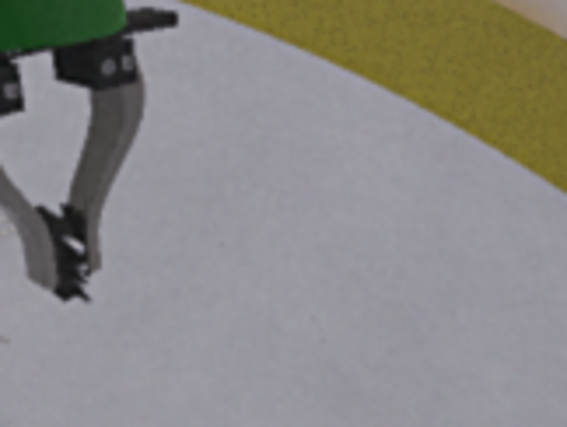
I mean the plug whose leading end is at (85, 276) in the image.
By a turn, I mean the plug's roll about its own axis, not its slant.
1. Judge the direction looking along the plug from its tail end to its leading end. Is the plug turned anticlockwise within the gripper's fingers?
No

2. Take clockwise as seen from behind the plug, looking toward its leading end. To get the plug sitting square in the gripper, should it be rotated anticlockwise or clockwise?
Anticlockwise

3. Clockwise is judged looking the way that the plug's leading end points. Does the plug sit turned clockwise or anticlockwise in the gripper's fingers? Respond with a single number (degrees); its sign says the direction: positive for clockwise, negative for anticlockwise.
7
